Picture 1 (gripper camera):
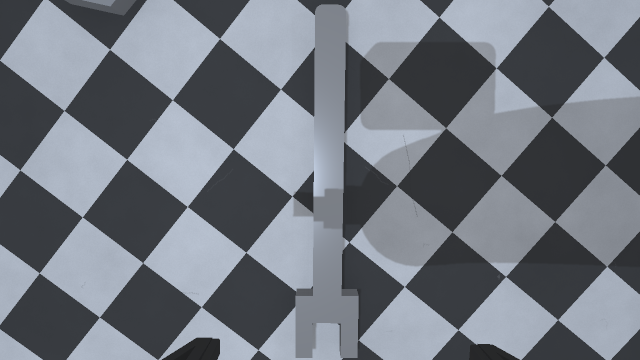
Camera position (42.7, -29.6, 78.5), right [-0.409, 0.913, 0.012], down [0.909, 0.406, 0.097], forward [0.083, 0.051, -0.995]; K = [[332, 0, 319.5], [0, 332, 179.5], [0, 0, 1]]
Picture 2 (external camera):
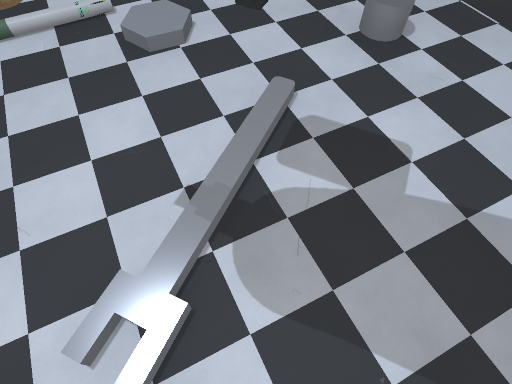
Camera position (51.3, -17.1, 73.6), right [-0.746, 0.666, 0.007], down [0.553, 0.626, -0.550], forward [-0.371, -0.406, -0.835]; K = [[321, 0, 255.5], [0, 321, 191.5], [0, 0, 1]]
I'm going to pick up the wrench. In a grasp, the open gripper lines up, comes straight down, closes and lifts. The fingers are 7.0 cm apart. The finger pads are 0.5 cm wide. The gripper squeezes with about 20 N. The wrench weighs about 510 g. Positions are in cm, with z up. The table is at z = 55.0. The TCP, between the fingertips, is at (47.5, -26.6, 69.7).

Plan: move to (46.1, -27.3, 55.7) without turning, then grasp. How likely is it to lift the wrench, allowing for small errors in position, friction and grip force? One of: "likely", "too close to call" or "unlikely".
likely

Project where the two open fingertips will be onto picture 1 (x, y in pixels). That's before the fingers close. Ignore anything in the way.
(276, 205) and (377, 208)

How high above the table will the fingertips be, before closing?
0.7 cm

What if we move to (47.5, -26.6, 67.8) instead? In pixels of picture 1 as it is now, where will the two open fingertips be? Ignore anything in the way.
(236, 313) and (443, 318)
